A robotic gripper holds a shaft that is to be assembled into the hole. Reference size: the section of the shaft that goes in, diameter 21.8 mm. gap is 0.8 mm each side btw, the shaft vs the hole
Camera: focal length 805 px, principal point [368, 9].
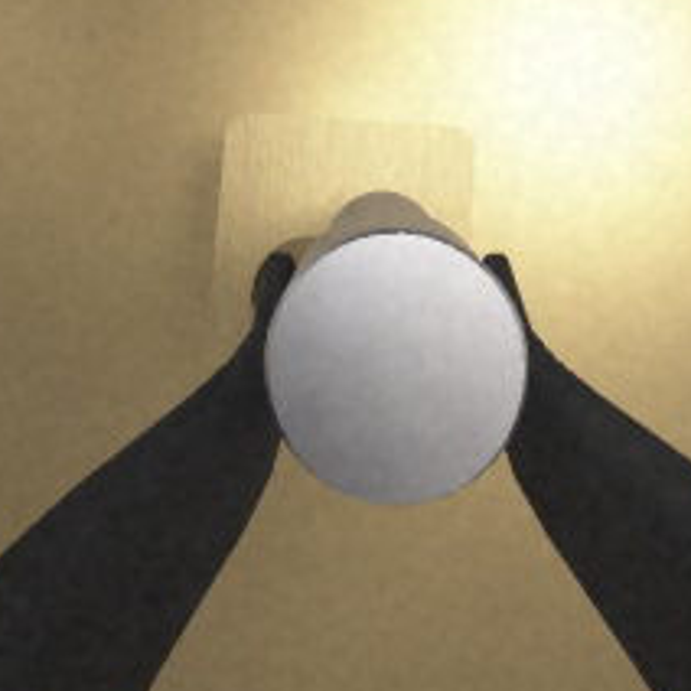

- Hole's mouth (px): [309, 296]
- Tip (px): [382, 248]
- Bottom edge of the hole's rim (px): [309, 358]
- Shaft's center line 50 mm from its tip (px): [388, 302]
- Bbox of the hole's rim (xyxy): [251, 236, 368, 358]
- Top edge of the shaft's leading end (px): [382, 190]
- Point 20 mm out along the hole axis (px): [302, 316]
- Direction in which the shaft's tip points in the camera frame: [0.00, 0.15, 0.99]
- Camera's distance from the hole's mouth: 17.2 cm
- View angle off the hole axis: 10.1°
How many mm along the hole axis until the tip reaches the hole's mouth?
Unclear when looking along the axis: roughly 4 to 22 mm. A side view would settle it.
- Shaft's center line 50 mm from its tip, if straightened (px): [390, 293]
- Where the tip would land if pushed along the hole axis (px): [381, 243]
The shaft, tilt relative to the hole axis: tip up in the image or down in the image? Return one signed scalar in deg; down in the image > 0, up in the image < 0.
-1.3
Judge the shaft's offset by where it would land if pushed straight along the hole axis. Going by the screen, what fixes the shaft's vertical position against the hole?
Bring it lower
